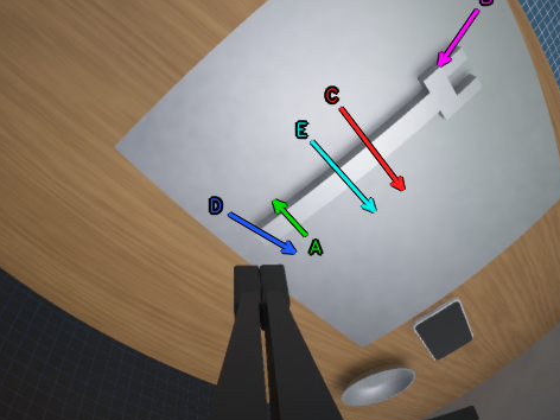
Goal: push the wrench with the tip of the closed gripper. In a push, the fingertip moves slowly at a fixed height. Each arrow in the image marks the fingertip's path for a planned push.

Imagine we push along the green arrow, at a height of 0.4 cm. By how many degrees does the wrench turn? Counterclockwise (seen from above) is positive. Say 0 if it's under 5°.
-15
